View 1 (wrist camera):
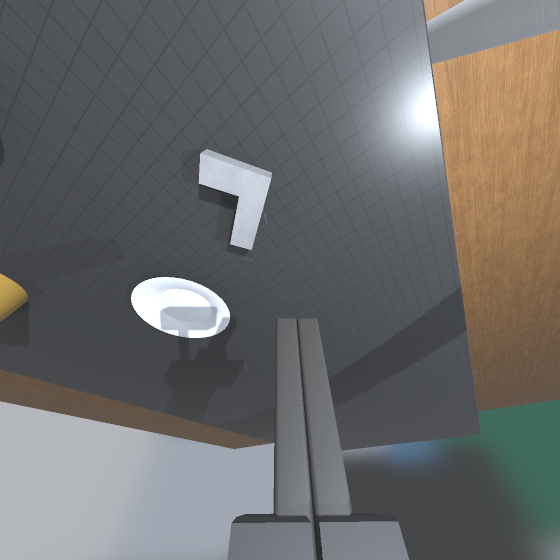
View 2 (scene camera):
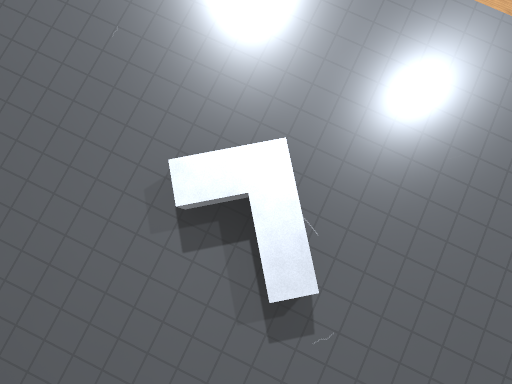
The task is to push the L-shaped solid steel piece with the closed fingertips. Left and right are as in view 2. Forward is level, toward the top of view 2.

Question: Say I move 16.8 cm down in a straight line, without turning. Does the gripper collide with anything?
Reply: No
